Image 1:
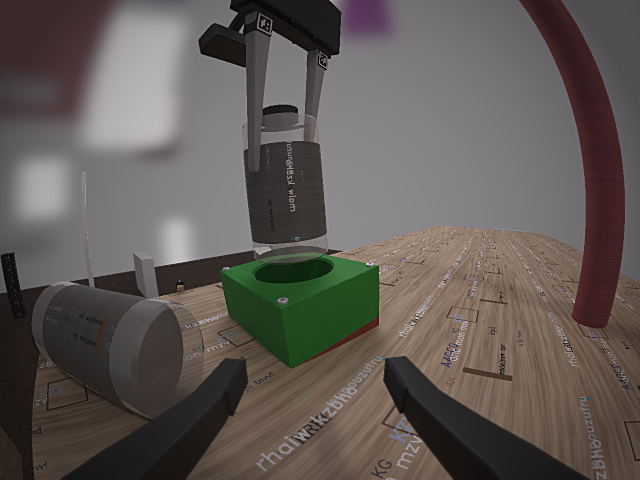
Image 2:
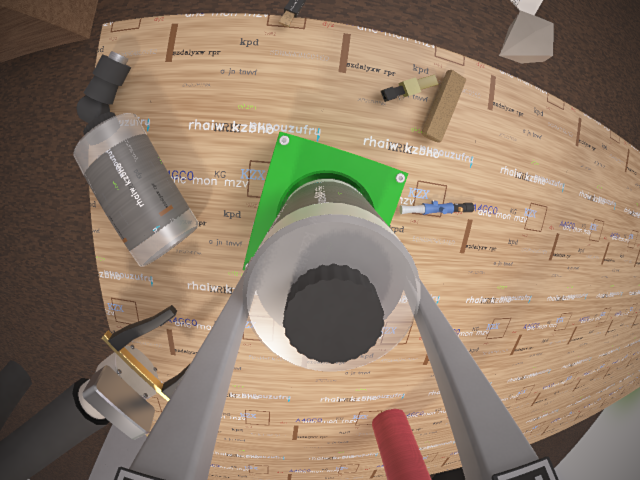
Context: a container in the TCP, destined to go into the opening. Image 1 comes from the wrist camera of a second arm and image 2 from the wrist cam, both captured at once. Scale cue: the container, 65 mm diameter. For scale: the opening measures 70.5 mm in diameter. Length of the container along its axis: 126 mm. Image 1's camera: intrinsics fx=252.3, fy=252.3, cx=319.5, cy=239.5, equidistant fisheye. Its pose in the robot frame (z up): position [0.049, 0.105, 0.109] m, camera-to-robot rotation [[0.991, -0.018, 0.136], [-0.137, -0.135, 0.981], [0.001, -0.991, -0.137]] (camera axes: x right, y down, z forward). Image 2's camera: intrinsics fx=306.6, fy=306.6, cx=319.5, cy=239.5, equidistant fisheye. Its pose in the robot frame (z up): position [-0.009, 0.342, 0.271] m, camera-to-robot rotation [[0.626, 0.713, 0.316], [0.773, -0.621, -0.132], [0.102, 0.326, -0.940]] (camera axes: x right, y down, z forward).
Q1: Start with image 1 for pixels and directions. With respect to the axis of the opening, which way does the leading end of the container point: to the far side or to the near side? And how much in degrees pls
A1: 0.0 degrees
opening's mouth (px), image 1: (292,267)
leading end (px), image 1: (291,254)
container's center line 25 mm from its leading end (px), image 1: (288,226)
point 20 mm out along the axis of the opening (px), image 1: (290,246)
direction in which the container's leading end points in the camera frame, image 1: [0.08, 0.98, 0.21]
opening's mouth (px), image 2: (325,220)
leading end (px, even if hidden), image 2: (326,224)
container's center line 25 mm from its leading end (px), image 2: (327,234)
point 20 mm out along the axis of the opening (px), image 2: (326,227)
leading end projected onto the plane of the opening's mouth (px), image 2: (325,220)
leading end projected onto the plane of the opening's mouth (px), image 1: (292,267)
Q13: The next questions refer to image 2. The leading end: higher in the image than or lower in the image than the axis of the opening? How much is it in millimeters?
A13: 0 mm
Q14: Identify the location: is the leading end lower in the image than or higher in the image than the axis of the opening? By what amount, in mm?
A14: 0 mm
